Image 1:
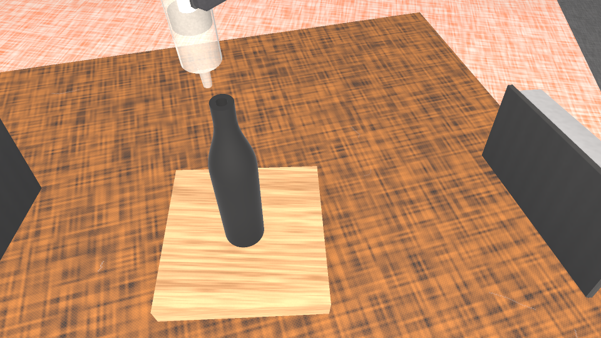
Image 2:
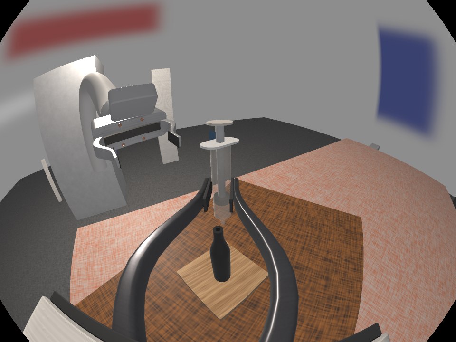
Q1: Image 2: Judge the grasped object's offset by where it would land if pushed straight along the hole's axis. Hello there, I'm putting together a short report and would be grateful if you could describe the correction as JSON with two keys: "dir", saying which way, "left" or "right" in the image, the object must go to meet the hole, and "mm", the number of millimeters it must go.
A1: {"dir": "left", "mm": 5.3}
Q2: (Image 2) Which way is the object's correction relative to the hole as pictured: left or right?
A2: Left
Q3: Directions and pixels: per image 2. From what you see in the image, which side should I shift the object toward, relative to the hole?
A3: The left
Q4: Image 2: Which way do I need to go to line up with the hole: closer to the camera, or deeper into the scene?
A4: Closer to the camera.
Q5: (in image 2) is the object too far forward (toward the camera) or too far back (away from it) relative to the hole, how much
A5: too far back, 1.0 mm
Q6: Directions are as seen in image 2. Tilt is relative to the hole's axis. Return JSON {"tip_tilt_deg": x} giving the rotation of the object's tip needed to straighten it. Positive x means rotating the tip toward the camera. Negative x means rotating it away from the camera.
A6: {"tip_tilt_deg": -2}
